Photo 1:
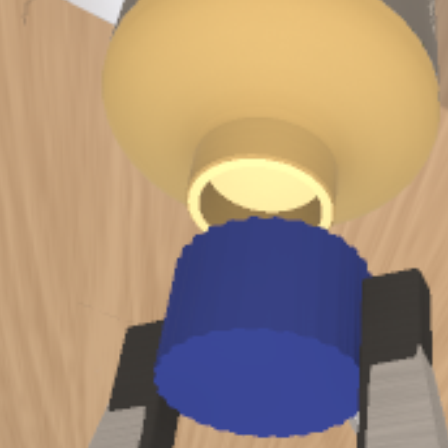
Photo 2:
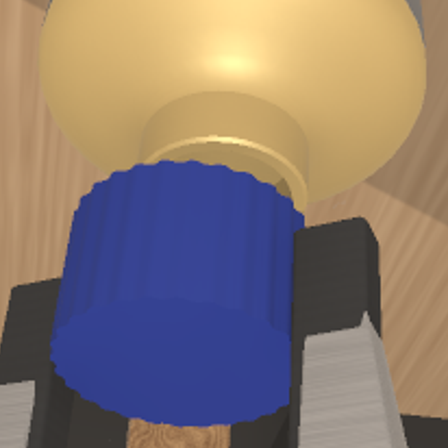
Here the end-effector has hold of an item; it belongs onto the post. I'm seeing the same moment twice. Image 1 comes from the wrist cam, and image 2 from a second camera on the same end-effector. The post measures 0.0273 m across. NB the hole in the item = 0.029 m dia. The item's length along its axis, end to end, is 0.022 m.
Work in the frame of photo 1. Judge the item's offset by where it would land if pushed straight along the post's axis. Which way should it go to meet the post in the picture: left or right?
Left
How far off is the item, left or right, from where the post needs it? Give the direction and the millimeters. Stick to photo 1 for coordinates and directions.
4.1 mm right
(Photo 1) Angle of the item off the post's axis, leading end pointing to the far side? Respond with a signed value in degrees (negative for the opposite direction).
0
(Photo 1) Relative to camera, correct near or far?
Near
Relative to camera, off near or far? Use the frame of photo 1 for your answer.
Far
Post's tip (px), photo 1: x=260, y=209
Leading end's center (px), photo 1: x=275, y=280
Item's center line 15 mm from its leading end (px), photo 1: x=267, y=352
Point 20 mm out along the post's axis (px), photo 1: x=248, y=298
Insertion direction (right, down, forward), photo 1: [0.00, -0.77, 0.64]
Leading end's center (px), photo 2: x=190, y=238
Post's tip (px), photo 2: x=220, y=198
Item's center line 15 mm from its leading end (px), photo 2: x=182, y=326
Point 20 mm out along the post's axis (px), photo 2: x=211, y=305
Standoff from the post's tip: 12.1 mm
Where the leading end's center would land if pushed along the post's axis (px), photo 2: x=197, y=175
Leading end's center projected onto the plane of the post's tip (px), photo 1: x=280, y=229
